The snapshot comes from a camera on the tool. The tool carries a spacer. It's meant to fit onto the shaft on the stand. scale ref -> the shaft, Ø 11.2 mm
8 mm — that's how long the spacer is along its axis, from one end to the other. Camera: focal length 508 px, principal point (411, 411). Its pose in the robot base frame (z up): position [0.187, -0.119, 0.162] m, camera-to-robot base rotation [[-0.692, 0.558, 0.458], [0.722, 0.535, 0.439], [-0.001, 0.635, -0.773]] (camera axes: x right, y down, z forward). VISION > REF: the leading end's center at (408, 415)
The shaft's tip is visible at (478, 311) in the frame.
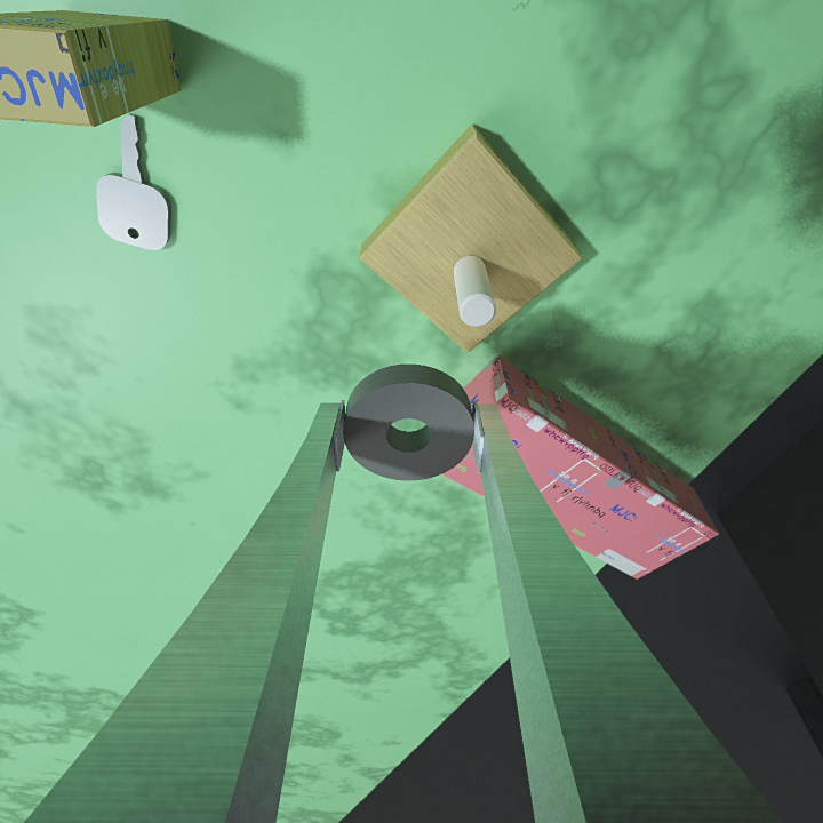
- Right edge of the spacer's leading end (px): (471, 409)
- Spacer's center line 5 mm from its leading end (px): (408, 427)
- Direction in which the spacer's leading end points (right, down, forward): [0.00, -0.64, 0.77]
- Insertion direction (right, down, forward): [0.00, -0.63, 0.77]
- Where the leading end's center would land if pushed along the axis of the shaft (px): (409, 352)

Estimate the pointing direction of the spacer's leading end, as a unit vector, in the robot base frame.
[0.00, 0.00, -1.00]

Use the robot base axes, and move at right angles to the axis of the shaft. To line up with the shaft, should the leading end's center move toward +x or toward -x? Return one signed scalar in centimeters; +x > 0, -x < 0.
-2.5

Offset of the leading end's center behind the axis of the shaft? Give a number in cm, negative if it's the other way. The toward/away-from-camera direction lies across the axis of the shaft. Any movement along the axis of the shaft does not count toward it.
1.2

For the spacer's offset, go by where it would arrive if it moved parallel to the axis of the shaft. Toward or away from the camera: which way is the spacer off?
Away from the camera

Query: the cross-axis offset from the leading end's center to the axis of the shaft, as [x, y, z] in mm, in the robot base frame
[-25.0, 5.2, 0.0]

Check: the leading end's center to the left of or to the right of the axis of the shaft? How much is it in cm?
Left, 2.3 cm

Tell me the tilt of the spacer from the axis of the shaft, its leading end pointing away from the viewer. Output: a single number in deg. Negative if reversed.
0
